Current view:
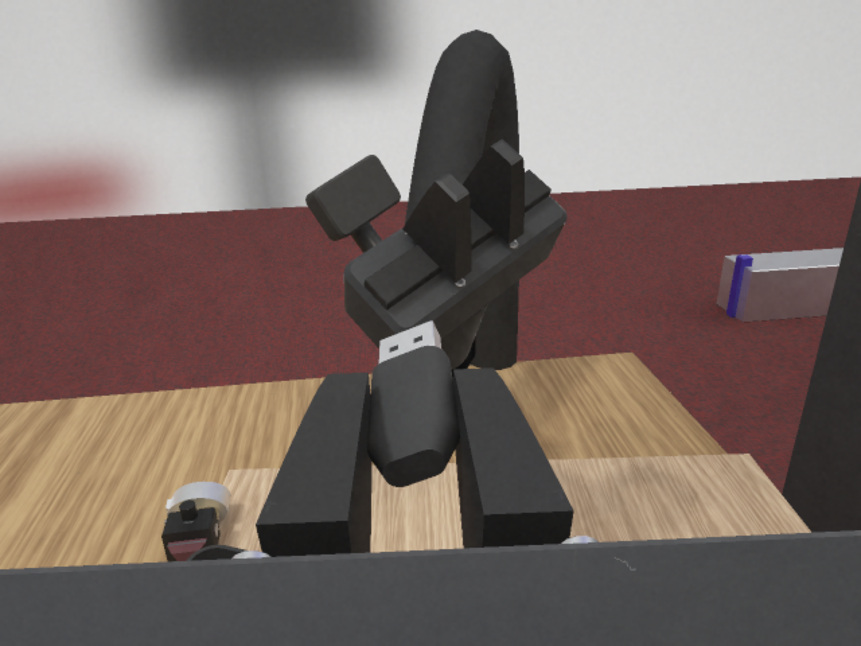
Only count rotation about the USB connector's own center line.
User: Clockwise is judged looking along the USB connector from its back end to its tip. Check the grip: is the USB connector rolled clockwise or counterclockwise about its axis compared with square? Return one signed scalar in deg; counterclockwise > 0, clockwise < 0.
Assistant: +22

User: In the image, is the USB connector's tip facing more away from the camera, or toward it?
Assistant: Away

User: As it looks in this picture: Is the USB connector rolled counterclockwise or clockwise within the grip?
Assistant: Counterclockwise
